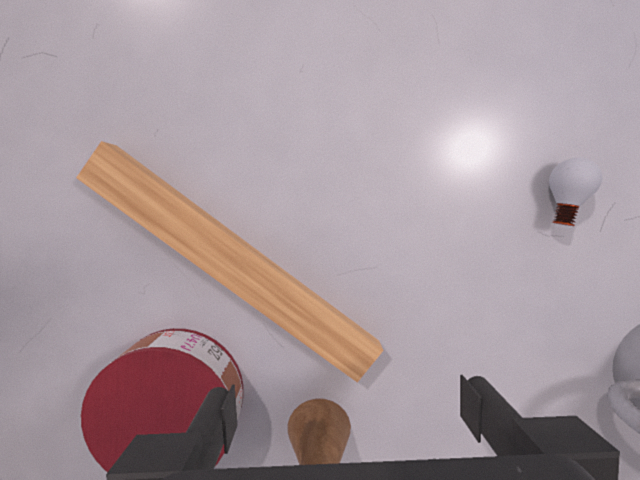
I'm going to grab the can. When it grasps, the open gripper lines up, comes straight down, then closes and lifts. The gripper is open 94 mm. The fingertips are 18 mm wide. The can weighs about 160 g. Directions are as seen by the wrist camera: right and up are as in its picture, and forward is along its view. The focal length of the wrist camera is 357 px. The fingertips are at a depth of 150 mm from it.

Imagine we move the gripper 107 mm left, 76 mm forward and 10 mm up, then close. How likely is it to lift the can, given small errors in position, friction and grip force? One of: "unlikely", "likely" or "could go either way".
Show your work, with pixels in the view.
Open fingertips: (95, 333) and (244, 327)
Their height above the table: 7 mm
Way in: clear.
The fingers overlap it by 28 mm from their tips.
They meet a corner or a slope.
That's too steep for friction to hold.
Answer: unlikely

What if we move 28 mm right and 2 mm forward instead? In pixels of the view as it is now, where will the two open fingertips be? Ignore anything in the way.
(304, 402) and (523, 392)

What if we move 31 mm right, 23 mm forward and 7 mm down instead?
(310, 397) and (504, 389)

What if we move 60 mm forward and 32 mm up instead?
(260, 303) and (419, 297)

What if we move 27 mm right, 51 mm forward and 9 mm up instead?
(306, 347) and (472, 340)

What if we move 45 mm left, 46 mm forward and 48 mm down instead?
(173, 452) and (344, 445)

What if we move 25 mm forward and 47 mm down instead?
(248, 476) and (439, 467)

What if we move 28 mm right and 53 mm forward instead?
(308, 361) and (473, 354)
